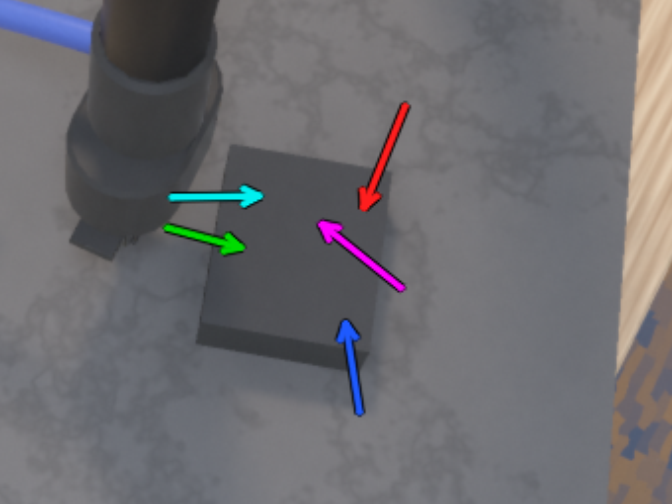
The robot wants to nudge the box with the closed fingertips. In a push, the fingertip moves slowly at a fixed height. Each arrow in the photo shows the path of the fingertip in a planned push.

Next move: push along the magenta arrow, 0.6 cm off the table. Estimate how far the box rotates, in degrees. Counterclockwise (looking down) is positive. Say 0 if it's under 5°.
18
